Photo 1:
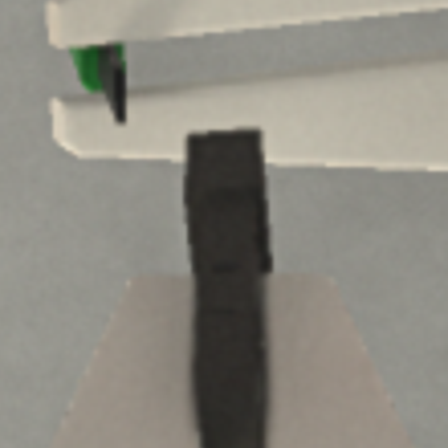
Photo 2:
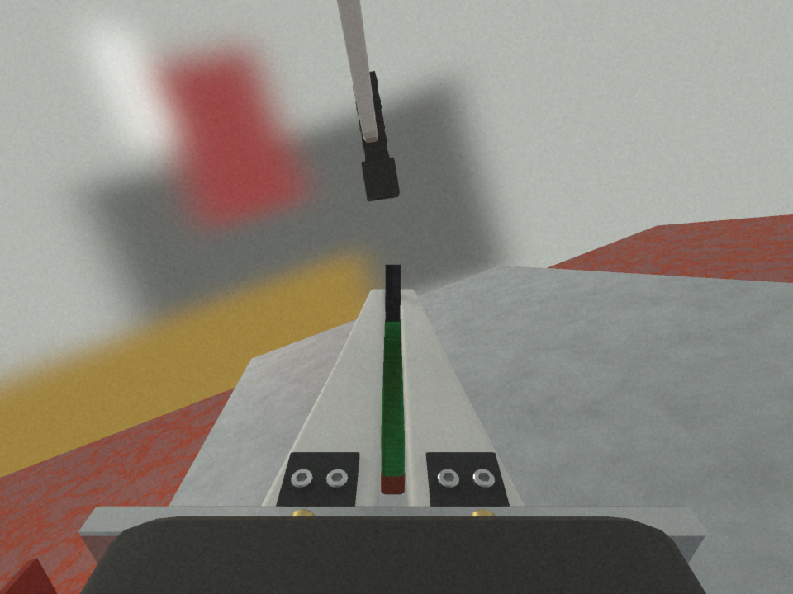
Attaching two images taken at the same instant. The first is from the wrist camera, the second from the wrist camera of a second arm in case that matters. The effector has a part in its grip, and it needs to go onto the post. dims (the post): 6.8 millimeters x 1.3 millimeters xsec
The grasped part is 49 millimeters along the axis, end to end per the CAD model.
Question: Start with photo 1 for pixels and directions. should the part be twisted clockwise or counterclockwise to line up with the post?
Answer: clockwise
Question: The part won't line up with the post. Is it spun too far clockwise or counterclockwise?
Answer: It's spun 5° too far counterclockwise.
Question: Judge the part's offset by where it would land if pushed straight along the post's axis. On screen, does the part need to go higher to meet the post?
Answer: Yes
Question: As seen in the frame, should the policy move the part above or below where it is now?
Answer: Above
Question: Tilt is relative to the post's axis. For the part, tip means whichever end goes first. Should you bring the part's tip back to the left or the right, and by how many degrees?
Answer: The left, 8°
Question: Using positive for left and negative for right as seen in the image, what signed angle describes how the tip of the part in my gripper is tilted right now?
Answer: -8°
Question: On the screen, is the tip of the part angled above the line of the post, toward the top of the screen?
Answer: Yes
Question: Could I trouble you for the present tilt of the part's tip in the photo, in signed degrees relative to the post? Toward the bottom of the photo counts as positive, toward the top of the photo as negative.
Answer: -9°
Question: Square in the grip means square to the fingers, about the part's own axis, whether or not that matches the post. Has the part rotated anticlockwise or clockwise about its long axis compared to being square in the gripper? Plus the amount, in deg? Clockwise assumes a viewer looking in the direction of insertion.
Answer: 5 degrees anticlockwise
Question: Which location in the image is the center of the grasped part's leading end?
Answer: (229, 187)
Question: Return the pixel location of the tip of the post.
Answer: (120, 95)
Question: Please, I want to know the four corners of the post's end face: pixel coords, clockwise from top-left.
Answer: (113, 67), (125, 66), (126, 123), (115, 124)
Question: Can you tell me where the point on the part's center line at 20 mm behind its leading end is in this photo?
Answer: (229, 275)
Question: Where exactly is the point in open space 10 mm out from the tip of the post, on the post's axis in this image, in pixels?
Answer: (128, 115)
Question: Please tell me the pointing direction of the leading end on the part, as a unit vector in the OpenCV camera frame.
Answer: [0.00, -0.46, 0.89]
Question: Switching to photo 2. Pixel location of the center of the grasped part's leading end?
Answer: (383, 197)
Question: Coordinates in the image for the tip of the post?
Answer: (392, 264)
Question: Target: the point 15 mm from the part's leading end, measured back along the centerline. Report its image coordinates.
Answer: (377, 160)
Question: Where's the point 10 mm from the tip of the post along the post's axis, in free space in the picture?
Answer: (392, 241)
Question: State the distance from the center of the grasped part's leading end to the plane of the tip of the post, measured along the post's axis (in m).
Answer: 0.0284
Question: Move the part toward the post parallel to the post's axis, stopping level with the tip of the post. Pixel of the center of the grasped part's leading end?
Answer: (383, 266)
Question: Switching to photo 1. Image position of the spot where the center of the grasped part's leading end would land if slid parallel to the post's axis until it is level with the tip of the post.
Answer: (194, 124)
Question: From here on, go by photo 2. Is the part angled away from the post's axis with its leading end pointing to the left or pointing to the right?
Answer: Right
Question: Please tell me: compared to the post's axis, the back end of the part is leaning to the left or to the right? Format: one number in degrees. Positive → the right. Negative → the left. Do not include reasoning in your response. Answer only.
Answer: -9
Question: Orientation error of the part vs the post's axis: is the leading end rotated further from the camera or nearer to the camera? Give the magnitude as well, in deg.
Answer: 8 degrees nearer
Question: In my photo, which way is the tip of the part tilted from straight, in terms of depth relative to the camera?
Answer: Toward the camera
